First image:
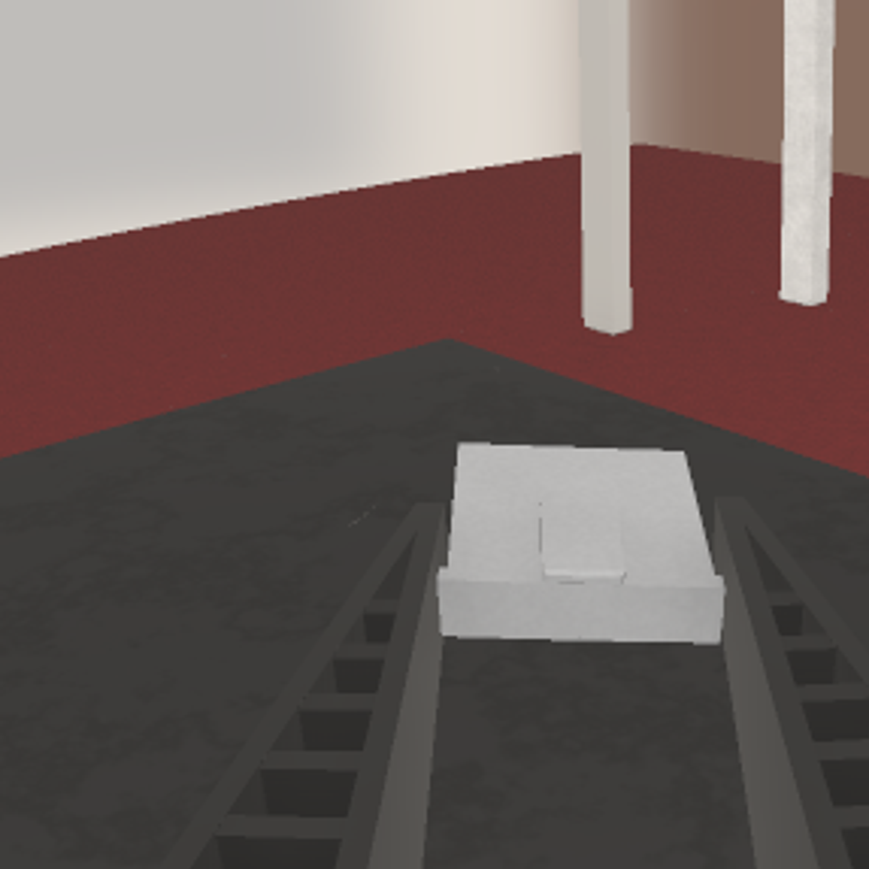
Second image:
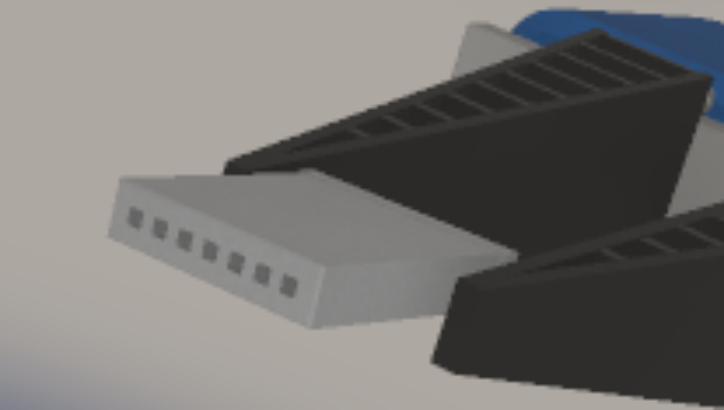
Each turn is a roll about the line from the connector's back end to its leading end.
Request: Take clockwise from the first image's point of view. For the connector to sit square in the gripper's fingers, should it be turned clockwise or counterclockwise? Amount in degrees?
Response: Counterclockwise, 4°
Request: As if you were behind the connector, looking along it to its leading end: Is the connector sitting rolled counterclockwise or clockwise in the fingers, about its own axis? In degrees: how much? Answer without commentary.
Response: Clockwise, 4°
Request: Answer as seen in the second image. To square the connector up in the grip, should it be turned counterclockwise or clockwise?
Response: Clockwise
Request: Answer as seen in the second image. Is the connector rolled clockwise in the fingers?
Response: No
